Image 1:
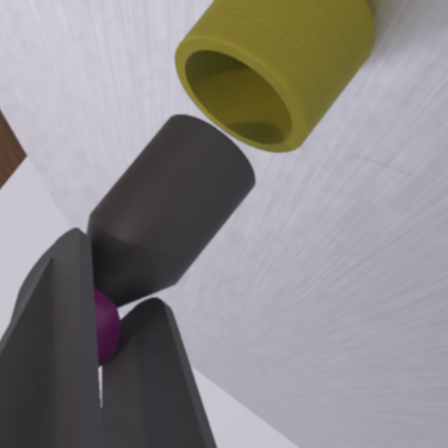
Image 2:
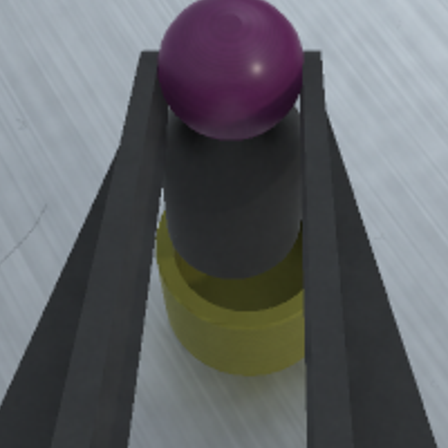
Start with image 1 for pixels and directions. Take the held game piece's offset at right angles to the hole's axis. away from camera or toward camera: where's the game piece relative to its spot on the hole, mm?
toward camera, 1.1 mm
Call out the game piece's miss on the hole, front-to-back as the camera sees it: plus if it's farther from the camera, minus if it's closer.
-1.1 mm
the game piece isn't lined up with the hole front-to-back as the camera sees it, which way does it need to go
back, away from the camera
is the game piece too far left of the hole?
no
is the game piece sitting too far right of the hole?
yes
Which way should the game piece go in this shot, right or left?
It should go left.
